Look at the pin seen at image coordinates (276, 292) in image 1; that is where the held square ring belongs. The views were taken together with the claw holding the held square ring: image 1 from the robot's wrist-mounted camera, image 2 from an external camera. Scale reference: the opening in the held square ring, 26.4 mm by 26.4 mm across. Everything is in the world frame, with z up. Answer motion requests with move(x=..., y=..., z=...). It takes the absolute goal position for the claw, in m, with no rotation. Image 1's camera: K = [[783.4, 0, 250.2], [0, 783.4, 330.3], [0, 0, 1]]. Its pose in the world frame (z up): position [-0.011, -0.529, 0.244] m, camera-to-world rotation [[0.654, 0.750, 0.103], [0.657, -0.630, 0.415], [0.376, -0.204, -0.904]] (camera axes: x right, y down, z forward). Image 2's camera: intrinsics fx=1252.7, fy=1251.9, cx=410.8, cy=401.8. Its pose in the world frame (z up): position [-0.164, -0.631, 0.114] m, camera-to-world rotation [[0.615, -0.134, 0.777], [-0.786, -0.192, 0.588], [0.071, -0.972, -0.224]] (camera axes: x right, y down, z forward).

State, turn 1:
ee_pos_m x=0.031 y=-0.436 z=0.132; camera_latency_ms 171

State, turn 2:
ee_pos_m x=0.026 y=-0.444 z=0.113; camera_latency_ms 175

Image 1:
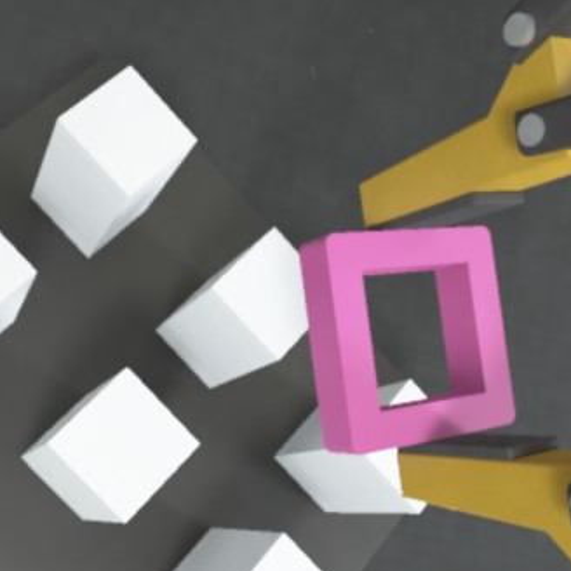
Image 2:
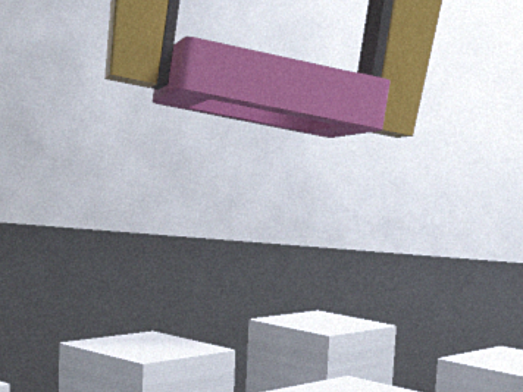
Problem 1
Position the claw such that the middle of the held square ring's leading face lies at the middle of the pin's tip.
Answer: move(x=0.008, y=-0.432, z=0.065)
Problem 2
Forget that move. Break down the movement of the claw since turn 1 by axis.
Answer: x=-0.005 y=-0.008 z=-0.019
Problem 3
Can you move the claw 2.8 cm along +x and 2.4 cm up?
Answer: move(x=0.054, y=-0.444, z=0.137)
